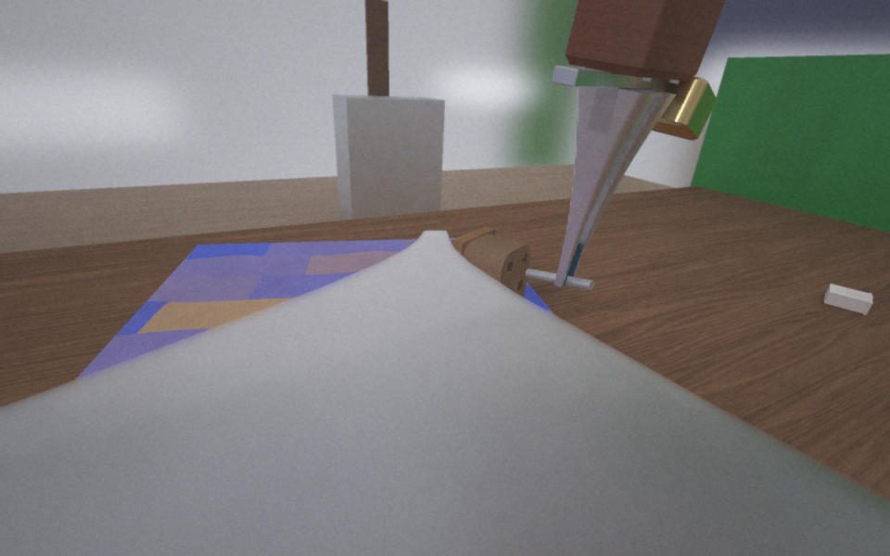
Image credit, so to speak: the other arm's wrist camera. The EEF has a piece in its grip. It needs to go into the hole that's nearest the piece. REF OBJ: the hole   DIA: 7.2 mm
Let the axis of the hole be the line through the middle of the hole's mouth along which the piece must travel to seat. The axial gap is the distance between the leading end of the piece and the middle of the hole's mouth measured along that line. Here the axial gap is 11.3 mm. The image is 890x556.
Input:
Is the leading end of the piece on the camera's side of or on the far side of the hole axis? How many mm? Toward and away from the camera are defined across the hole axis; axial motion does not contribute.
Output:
far side, 3.4 mm
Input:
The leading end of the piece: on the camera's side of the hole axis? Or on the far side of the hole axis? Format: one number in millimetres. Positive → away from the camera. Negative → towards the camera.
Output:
+3.4
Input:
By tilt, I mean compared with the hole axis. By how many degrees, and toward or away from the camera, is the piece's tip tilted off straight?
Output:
10 degrees, away from the camera.
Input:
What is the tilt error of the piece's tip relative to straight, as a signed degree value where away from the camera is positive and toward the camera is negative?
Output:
+10°
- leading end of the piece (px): [528, 272]
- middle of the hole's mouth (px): [510, 267]
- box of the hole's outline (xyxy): [507, 262, 513, 272]
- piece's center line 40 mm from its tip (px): [586, 284]
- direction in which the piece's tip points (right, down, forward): [-0.71, -0.17, 0.68]
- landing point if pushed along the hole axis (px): [512, 267]
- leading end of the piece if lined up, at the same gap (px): [526, 272]
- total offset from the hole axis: 3.4 mm
